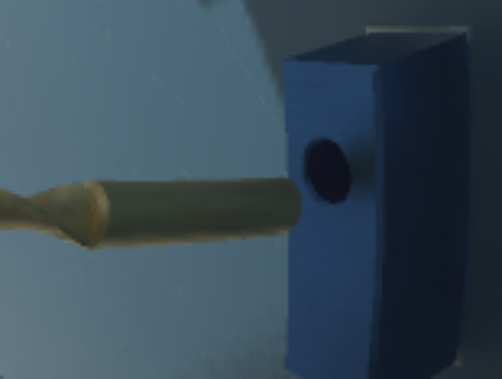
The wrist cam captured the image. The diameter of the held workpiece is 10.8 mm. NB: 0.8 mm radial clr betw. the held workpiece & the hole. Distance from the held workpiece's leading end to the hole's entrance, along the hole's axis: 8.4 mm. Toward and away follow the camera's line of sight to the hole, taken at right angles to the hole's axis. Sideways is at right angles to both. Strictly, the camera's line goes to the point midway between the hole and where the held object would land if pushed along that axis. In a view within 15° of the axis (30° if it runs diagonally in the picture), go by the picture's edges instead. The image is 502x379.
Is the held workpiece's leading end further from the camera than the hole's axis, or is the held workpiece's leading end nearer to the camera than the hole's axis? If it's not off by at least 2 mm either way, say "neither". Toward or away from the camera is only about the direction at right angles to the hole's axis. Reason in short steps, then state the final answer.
Leading end at (283, 206), hole at (325, 173)
Gap along the axis ≈ 8.4 mm
Pushed straight in, it lands at (317, 192)
Its miss has a component of 14.0 px further from the camera
Scale that way ≈ 3.33 px/mm
Offset = 14.0 / 3.33 = 4.2 mm
Answer: further
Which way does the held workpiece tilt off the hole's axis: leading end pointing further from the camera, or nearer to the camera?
further
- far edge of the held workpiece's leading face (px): (267, 210)
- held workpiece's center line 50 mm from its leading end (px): (57, 214)
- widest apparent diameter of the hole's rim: 65 px
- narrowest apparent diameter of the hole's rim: 42 px
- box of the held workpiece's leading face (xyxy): [267, 182, 301, 229]
